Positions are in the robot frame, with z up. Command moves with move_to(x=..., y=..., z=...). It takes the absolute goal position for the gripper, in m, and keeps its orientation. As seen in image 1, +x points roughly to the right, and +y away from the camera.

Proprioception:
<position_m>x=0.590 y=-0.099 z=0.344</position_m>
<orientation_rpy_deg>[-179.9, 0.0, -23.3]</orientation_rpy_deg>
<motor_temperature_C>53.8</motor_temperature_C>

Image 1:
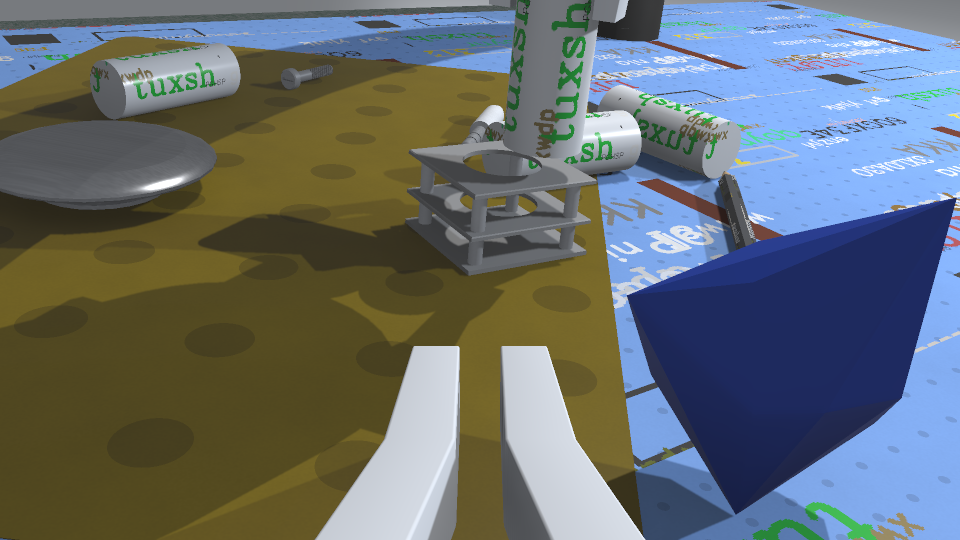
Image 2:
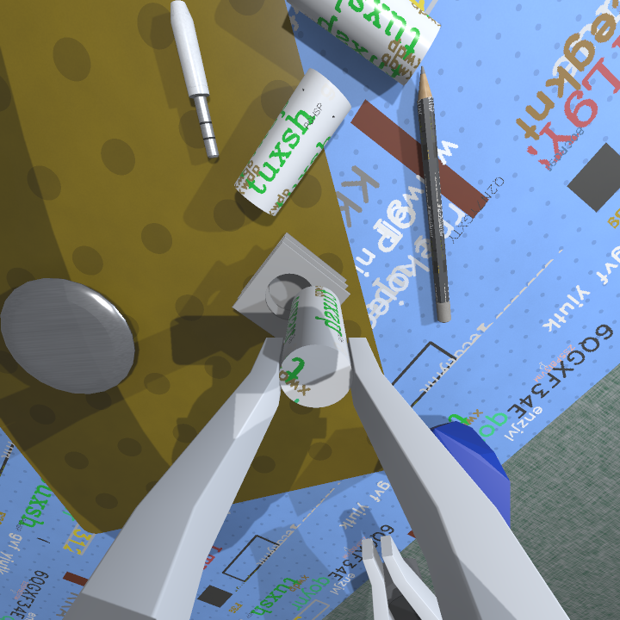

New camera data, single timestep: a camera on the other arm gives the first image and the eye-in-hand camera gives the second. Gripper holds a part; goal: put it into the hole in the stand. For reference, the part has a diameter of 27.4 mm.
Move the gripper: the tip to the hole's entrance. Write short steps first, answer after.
Now at x=0.590 y=-0.099 z=0.344
Move by x=-0.012 y=0.009 z=-0.010
x: 0.590 - 0.012 = 0.578
y: -0.099 + 0.009 = -0.090
z: 0.344 - 0.010 = 0.334
Final answer: move_to(x=0.578, y=-0.090, z=0.334)

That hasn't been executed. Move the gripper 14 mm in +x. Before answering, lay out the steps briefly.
Now at x=0.590 y=-0.099 z=0.344
Move by x=0.014 y=0.000 z=0.000
x: 0.590 + 0.014 = 0.604
y: -0.099 + 0.000 = -0.099
z: 0.344 + 0.000 = 0.344
Final answer: move_to(x=0.604, y=-0.099, z=0.344)
